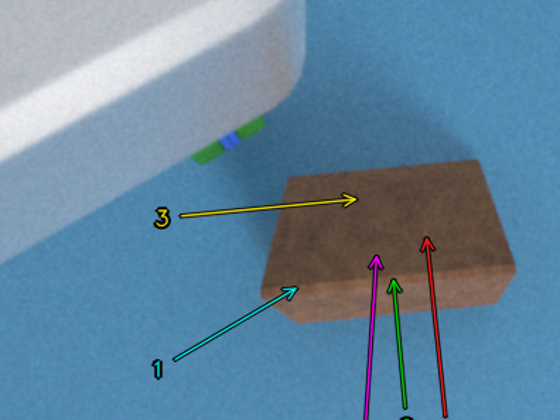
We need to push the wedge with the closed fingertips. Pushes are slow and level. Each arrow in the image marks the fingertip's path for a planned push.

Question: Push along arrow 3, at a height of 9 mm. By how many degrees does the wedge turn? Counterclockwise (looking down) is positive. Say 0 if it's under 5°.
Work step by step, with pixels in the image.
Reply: The push goes from (181, 216) to (355, 199).
In the image, it goes mostly right.
The center of mass is at (389, 249). Projected to the push's height, it's at (391, 255).
The push's line passes above the center of mass.
Pushing right, above the center of mass, turns it clockwise.
Answer: -33
